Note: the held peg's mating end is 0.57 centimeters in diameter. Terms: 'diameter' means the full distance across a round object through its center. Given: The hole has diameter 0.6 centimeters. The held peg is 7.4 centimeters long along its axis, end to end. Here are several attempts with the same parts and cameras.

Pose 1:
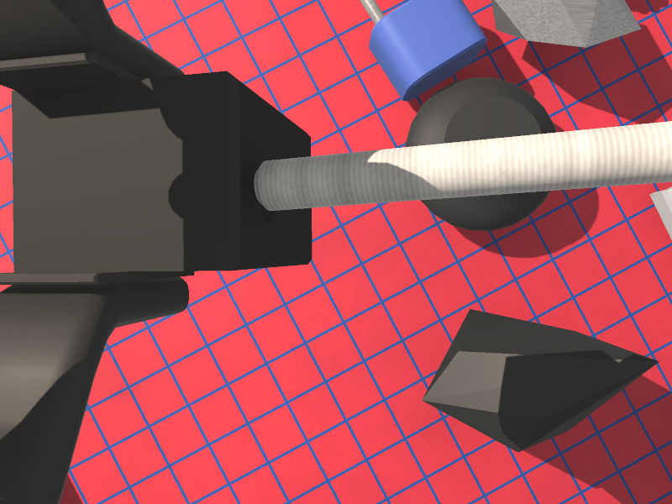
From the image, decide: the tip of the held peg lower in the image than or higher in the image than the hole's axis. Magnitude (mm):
2 mm higher
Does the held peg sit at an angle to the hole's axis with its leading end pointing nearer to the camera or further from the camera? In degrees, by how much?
2° further
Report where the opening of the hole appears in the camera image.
x=267, y=199

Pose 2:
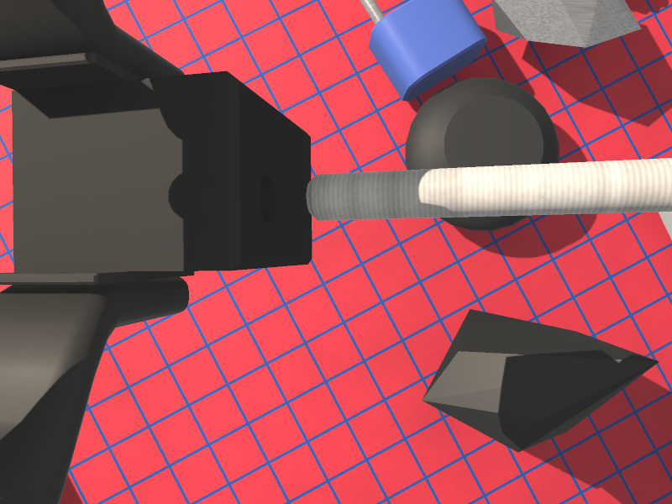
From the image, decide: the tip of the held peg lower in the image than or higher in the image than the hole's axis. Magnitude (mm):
0 mm
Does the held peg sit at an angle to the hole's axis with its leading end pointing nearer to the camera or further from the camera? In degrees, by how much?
0°
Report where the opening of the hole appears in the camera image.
x=267, y=199

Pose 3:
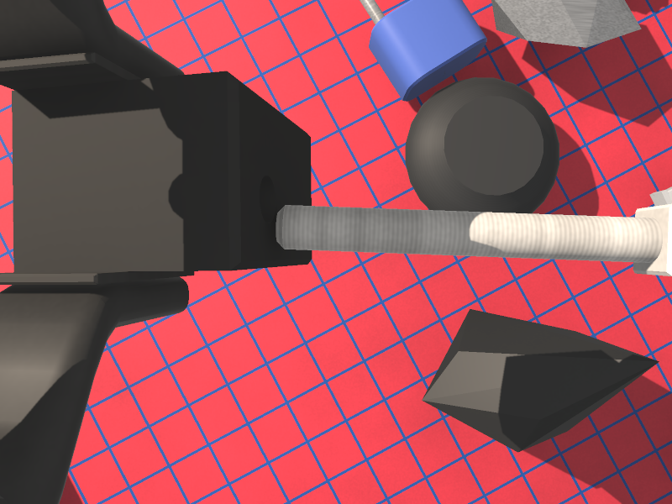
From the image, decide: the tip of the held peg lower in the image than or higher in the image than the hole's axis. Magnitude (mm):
3 mm lower
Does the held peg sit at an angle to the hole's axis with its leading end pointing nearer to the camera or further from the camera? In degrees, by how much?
11° nearer
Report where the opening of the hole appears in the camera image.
x=267, y=199

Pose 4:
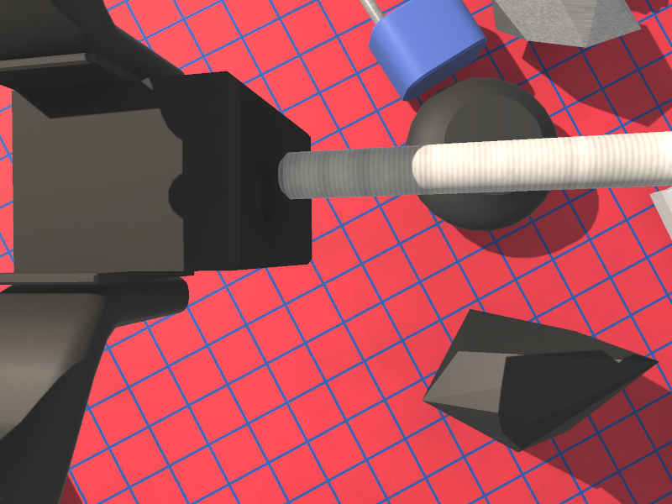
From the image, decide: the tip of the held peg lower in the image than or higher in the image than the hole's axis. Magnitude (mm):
3 mm higher
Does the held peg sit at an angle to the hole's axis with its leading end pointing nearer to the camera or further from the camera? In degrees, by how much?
0°
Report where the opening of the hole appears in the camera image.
x=267, y=199

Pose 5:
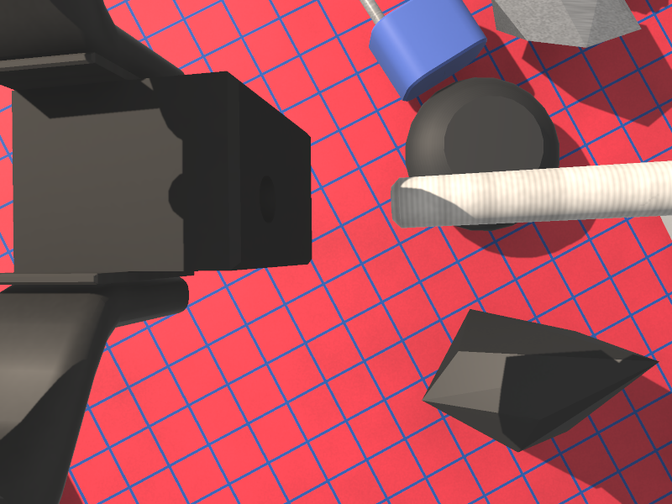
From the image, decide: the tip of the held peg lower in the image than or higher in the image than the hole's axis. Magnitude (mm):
1 mm lower
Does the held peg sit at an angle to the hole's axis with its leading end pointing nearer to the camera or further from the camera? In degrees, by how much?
3° nearer
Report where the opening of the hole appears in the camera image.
x=267, y=199
